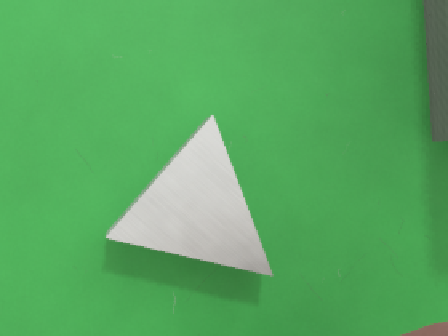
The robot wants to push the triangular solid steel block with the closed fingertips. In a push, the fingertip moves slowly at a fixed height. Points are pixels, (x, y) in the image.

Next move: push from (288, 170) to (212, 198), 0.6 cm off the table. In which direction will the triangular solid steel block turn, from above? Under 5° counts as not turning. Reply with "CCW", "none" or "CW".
none
